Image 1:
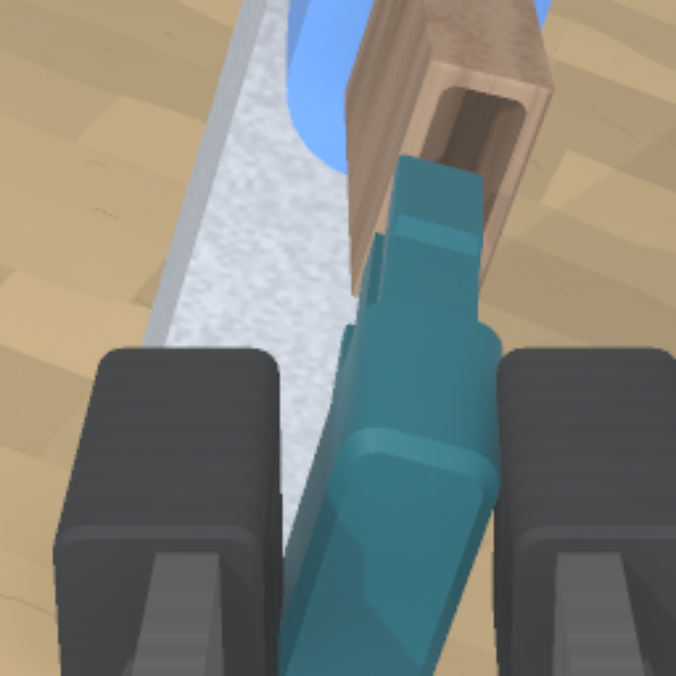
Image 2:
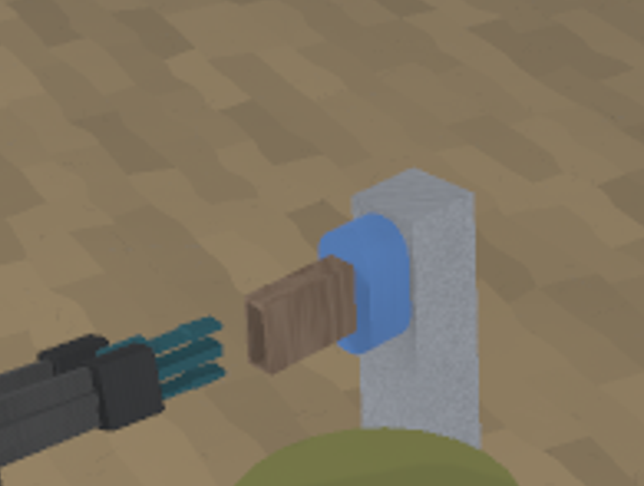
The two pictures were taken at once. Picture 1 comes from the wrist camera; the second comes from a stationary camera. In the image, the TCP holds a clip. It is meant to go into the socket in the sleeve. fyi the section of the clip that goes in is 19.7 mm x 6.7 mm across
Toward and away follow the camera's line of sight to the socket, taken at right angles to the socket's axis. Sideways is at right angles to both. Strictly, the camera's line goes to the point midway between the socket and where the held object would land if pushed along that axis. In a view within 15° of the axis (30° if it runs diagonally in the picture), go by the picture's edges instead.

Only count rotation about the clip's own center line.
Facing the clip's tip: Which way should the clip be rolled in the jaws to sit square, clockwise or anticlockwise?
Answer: Clockwise
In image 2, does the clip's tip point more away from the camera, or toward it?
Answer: Away
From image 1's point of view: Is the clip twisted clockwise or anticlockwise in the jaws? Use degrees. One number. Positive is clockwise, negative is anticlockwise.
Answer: 15
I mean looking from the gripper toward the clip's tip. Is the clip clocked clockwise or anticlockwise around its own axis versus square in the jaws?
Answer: Clockwise
